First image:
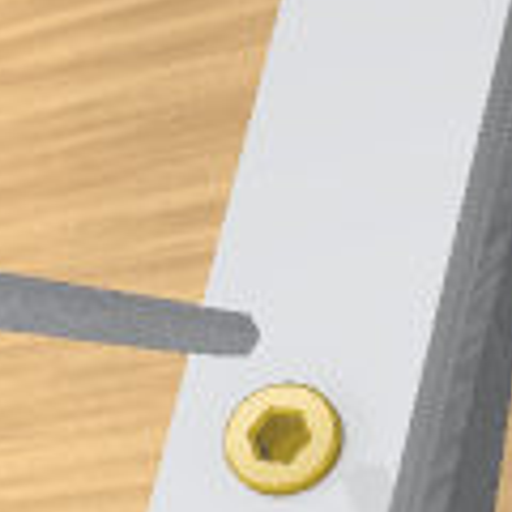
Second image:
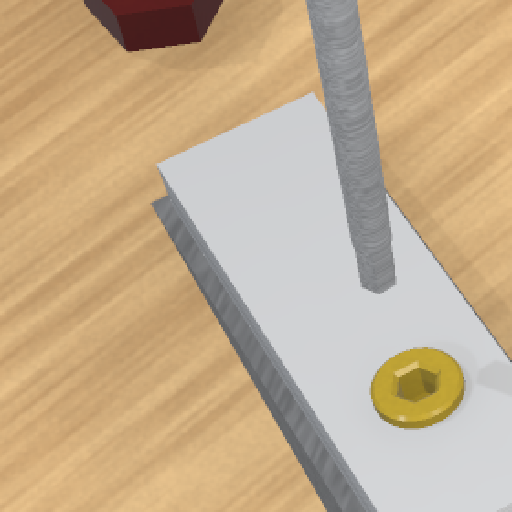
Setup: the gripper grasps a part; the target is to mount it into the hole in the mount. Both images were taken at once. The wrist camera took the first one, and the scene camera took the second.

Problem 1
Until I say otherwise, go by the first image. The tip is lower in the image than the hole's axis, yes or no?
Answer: no

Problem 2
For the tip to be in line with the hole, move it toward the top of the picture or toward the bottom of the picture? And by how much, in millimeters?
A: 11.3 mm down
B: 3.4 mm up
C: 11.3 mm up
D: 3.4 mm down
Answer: D

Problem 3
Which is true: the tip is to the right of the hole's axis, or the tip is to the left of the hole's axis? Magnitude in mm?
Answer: right, 1.6 mm

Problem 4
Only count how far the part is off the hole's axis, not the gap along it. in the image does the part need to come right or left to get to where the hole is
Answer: left

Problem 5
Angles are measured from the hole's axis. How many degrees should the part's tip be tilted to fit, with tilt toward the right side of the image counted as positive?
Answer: -8°

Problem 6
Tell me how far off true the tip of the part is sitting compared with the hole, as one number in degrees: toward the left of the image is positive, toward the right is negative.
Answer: -8°

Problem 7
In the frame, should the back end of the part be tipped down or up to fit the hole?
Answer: up

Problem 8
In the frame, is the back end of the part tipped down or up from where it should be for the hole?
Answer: down
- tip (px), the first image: [238, 335]
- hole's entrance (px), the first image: [278, 435]
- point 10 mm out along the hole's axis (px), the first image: [240, 393]
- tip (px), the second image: [378, 277]
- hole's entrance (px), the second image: [416, 381]
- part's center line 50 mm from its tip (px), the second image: [338, 40]
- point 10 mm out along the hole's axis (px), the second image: [398, 323]
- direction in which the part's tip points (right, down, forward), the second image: [-0.09, 0.43, 0.90]
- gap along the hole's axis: 13.6 mm
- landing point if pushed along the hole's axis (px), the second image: [402, 359]
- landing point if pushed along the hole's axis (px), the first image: [291, 395]
